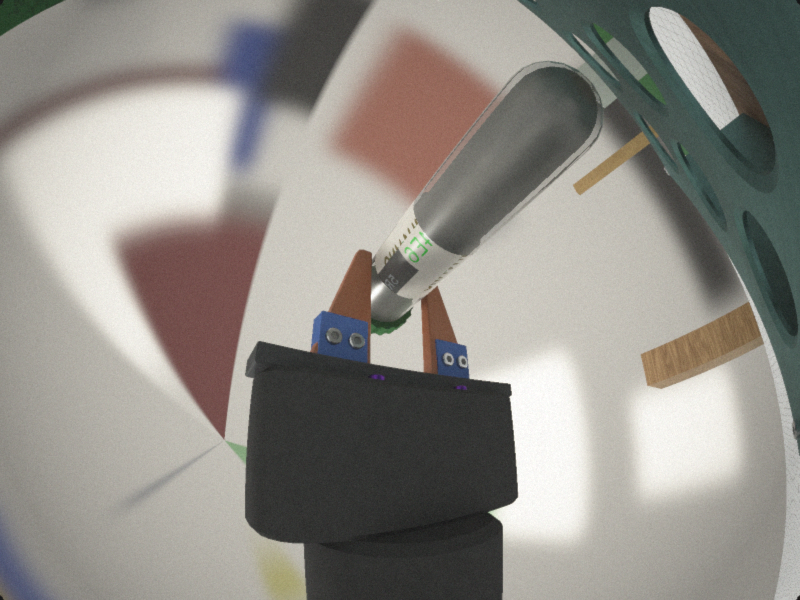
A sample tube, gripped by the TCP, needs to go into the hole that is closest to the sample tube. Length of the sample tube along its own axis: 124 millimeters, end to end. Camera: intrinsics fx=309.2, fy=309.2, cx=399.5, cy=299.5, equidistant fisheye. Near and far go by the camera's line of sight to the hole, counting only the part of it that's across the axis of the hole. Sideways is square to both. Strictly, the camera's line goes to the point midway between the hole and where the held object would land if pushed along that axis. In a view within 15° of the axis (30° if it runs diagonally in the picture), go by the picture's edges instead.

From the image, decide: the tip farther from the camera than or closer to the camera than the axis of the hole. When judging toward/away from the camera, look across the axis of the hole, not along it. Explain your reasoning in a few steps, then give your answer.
Tip at (585, 76), hole at (626, 67)
Gap along the axis ≈ 10.7 mm
Pushed straight in, it lands at (614, 51)
Its miss has a component of 2.3 px closer to the camera
Scale that way ≈ 0.72 px/mm
Offset = 2.3 / 0.72 = 3.2 mm
Final answer: closer

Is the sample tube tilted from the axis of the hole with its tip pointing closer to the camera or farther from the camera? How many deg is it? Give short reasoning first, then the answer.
If it were straight, the sample tube would be seen about 85° from end-on
It's seen about 88° from end-on
Its back end leans 88 - 85 = 3° farther from the camera, so its tip points closer to the camera
Final answer: closer, 3 degrees

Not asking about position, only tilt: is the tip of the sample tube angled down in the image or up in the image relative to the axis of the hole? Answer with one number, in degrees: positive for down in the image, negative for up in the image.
-4

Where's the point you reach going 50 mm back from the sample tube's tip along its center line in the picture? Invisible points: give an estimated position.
(469, 199)

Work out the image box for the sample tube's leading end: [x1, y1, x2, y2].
[577, 69, 593, 84]

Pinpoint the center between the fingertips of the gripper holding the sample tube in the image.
(397, 264)

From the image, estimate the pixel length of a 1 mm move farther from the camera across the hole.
0.7

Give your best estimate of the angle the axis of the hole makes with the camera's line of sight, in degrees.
79 degrees

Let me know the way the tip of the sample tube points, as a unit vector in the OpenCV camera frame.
[0.44, -0.43, -0.79]
